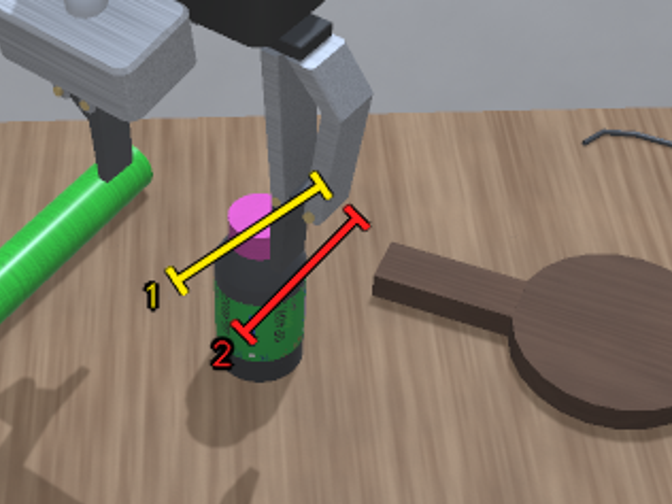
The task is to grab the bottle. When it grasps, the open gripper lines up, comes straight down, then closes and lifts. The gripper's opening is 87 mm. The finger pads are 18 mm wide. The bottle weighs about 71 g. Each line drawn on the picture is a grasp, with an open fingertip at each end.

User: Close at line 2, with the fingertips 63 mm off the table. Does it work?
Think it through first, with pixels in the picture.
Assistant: Open fingertips: [243, 332] and [356, 217]
Way in: clear.
The fingers overlap it by 24 mm from their tips.
They meet a corner or a slope.
That's too steep for friction to hold.
Answer: No.
